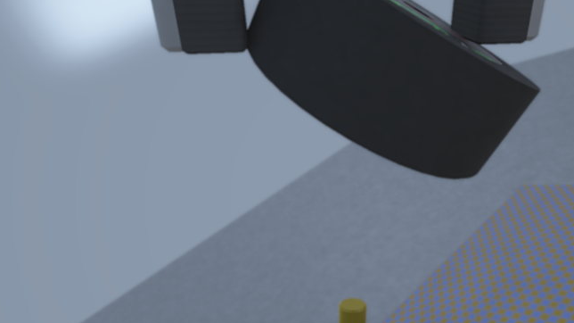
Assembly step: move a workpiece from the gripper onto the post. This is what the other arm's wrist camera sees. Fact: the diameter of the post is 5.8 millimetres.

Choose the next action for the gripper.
Tilt the workpiece's back end 27.0° left and 14.1° away from the camera, pivoting on its leading end. Move the workpiece 1.9 mm left and 6.0 mm towards the camera. Then slide it straight on.
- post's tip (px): [352, 303]
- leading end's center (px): [368, 100]
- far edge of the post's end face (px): [353, 297]
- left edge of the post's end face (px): [338, 303]
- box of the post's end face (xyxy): [339, 297, 366, 311]
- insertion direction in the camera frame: [-0.03, 0.96, 0.27]
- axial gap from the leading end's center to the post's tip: 41.1 mm
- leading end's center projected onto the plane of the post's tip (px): [362, 290]
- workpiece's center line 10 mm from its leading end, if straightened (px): [370, 47]
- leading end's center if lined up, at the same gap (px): [358, 102]
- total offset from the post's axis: 6.3 mm
